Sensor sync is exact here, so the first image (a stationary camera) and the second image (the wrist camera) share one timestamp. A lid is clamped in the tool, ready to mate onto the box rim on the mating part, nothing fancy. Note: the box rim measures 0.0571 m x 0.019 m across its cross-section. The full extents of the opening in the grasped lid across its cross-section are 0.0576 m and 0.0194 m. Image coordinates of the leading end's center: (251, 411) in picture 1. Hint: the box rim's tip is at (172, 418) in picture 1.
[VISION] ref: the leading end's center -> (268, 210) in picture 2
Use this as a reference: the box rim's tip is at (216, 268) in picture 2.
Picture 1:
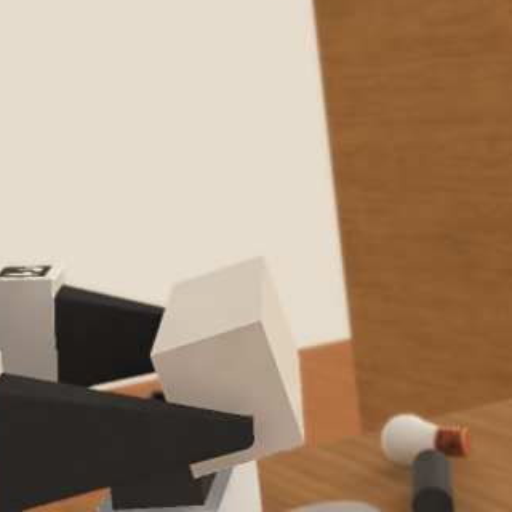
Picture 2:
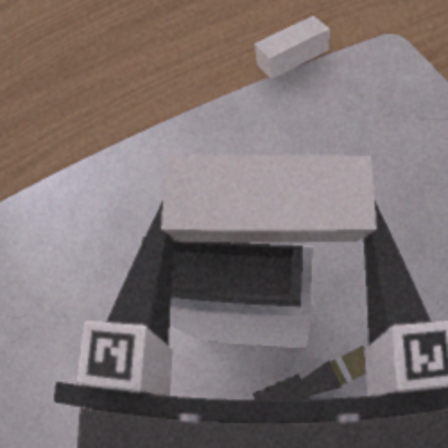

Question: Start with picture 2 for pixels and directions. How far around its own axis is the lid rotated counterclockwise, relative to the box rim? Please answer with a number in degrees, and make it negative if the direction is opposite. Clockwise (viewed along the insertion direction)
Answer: 4
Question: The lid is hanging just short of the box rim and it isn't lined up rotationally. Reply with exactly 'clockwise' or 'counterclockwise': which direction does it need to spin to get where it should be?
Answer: clockwise
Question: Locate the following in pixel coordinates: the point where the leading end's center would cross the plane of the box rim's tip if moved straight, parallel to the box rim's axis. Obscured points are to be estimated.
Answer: (269, 216)
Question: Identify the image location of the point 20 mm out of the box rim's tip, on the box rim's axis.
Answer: (203, 248)
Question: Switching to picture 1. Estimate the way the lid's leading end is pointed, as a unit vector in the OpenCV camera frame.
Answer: [0.34, 0.94, 0.06]
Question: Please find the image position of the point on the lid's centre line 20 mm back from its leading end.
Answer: (220, 322)
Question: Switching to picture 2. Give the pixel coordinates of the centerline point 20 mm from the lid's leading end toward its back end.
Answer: (268, 196)
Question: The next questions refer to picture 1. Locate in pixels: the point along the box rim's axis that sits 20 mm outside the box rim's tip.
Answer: (162, 330)
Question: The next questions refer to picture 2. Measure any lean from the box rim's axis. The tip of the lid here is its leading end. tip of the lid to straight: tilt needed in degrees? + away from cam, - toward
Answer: -13°
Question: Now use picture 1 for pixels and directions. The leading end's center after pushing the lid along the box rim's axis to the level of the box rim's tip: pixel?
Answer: (254, 432)
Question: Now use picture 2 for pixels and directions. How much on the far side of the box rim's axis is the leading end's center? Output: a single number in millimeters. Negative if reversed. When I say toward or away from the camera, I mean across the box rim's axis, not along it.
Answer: 11
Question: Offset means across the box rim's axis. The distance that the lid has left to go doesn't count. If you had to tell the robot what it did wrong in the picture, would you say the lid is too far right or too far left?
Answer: I'd say it's too far right.
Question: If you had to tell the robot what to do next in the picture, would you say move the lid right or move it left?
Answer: I'd say move it left.
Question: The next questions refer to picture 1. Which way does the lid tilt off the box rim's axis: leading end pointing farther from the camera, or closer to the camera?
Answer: farther
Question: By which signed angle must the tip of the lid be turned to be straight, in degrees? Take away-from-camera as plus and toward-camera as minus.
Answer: -3°
